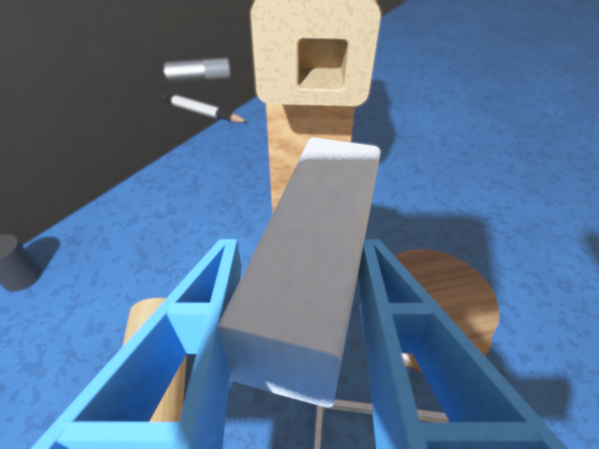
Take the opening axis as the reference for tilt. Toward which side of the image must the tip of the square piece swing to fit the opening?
Left
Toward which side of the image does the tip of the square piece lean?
Right
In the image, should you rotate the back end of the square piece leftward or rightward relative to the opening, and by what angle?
Rightward, 13°
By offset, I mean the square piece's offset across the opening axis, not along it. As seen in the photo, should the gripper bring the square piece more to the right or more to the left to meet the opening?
It should bring it more to the left.
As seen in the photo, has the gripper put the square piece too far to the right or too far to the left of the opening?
It has put it too far to the right.
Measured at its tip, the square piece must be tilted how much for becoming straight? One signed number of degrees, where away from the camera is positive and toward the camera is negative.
-4°
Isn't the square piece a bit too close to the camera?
No
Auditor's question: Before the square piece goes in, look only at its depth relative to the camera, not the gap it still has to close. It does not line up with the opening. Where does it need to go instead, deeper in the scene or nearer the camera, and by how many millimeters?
Nearer the camera, 1.4 mm
